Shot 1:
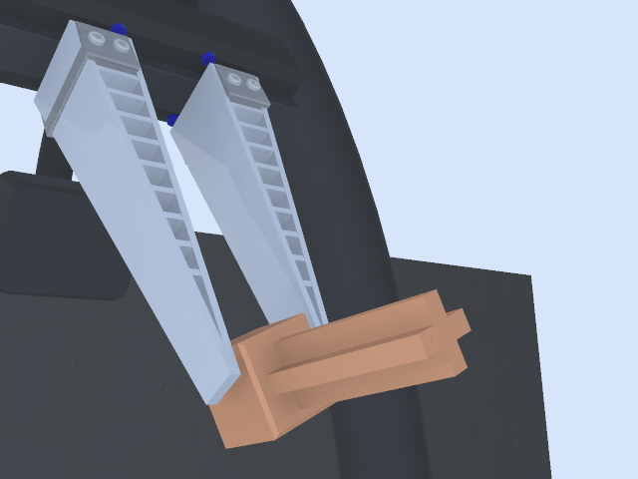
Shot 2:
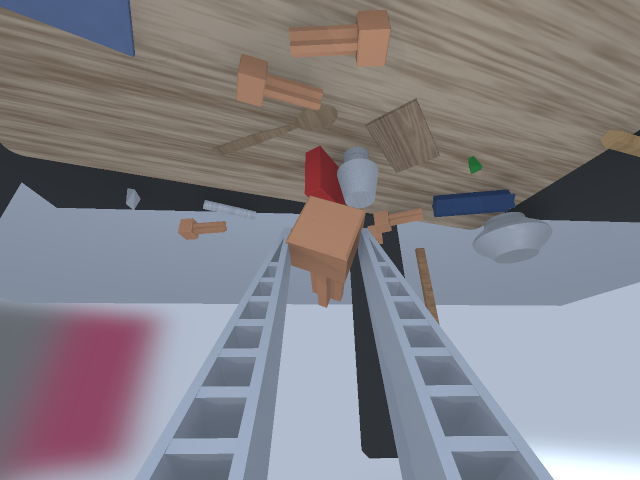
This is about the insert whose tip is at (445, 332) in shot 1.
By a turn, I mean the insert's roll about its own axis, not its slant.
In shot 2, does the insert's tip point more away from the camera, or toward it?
away

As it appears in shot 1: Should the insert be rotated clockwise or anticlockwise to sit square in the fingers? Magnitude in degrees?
21° clockwise

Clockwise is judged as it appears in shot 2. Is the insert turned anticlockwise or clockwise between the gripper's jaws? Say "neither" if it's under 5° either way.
clockwise

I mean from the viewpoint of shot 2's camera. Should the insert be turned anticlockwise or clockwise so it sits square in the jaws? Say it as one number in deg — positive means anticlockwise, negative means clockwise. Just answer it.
21
